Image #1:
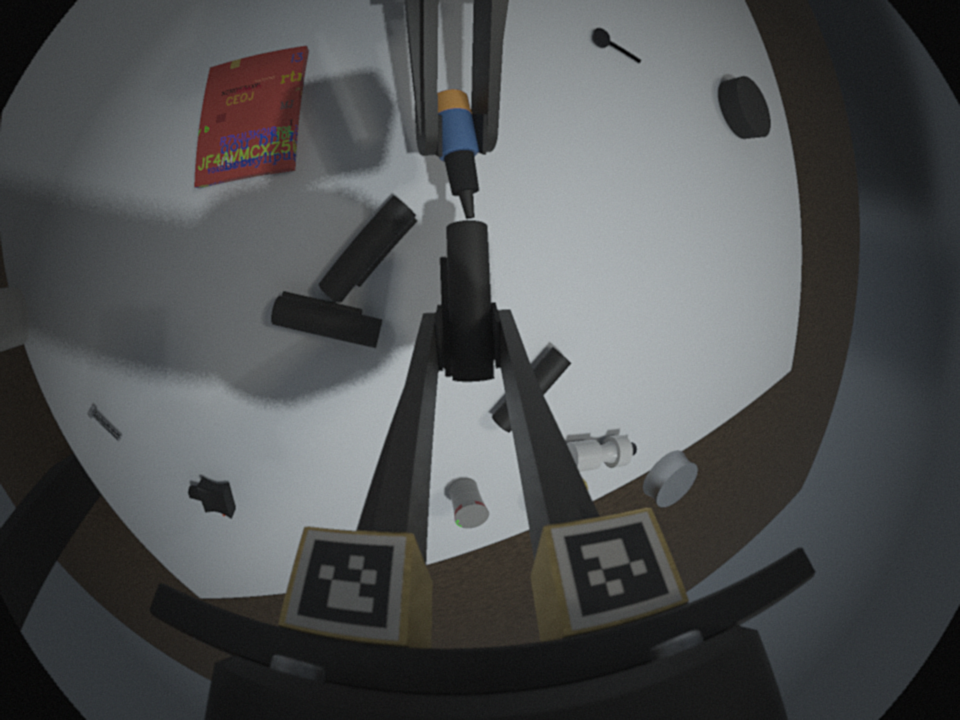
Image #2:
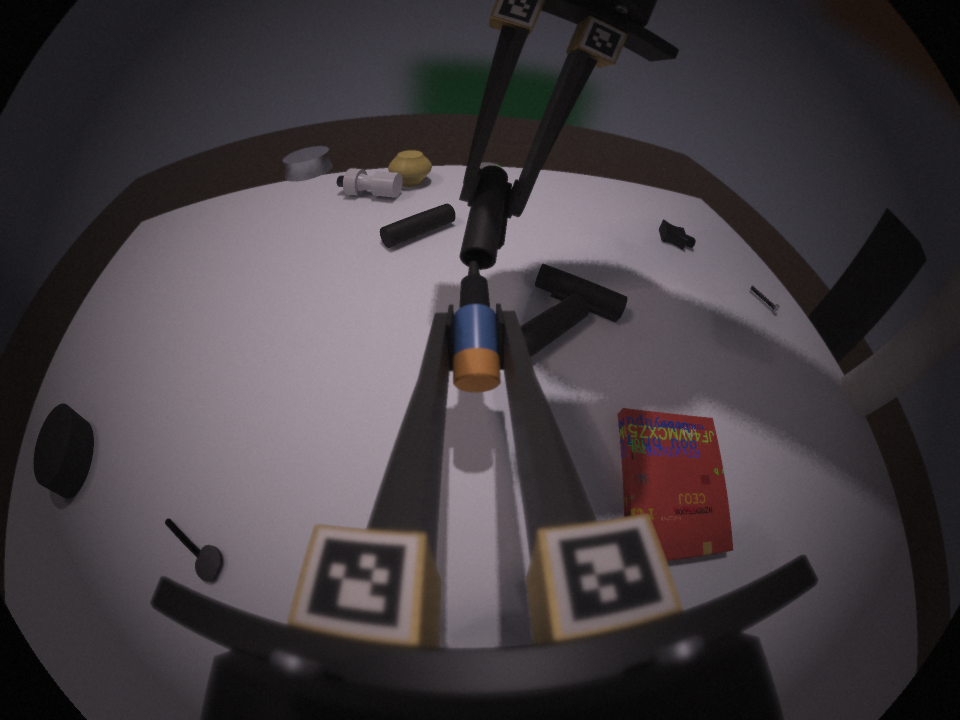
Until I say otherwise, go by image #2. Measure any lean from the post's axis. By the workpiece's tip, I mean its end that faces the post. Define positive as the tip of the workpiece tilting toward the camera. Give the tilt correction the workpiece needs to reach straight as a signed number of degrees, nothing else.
6
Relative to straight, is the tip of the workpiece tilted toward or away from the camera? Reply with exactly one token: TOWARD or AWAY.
AWAY
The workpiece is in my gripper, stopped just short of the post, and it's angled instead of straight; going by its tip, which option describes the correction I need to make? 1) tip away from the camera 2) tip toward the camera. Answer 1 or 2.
2
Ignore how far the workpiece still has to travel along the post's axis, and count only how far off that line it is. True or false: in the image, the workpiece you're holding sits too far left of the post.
False
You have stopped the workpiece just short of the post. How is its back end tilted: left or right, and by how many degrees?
Right, 10°
